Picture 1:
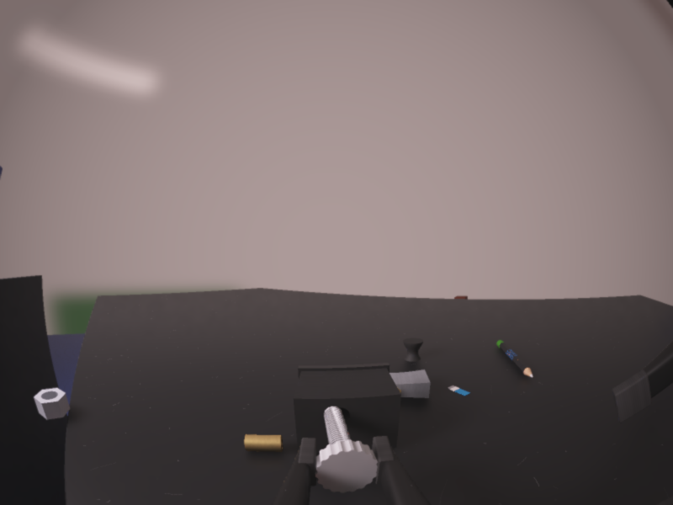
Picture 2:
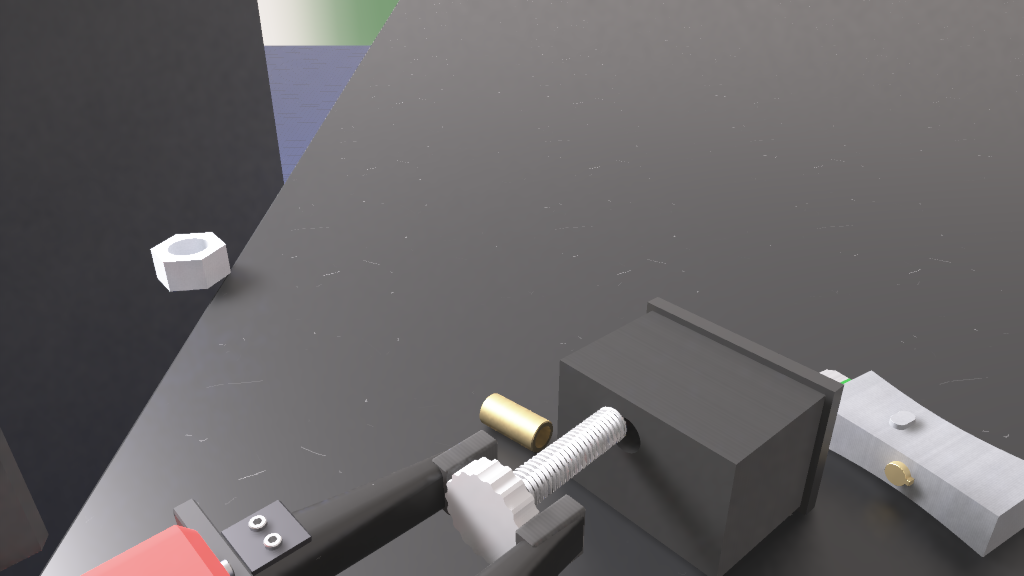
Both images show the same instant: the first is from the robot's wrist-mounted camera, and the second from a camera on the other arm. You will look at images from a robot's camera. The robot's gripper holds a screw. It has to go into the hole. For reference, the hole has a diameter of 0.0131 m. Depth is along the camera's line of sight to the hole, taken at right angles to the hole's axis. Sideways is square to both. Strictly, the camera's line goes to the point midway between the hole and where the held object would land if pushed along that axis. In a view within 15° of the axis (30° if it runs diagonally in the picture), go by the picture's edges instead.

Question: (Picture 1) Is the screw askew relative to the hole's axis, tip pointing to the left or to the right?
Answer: left
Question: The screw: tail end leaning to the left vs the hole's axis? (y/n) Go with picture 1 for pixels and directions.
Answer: no
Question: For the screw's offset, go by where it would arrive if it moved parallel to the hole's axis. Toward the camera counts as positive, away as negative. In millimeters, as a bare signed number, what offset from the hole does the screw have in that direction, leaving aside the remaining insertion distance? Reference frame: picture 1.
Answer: 2.4
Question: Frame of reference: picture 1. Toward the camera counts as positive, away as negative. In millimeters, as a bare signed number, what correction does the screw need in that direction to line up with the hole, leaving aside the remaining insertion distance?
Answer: -2.4
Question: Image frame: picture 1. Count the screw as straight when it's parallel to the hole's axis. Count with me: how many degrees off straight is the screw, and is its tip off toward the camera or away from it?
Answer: 2 degrees, away from the camera.
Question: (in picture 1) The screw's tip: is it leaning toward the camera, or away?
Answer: away
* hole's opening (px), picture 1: [340, 415]
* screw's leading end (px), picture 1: [333, 413]
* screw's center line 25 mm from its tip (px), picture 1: [337, 433]
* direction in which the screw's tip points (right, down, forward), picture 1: [-0.10, 0.08, 0.99]
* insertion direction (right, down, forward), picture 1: [0.00, 0.04, 1.00]
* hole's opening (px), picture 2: [624, 434]
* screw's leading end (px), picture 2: [612, 422]
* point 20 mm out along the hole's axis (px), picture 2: [581, 462]
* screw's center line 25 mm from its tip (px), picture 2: [563, 459]
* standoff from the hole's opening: 0.7 mm
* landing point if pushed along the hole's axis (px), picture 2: [614, 421]
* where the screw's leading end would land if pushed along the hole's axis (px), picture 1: [333, 413]
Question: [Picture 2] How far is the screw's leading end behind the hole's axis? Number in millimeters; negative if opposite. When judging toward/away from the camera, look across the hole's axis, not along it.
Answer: 1.0
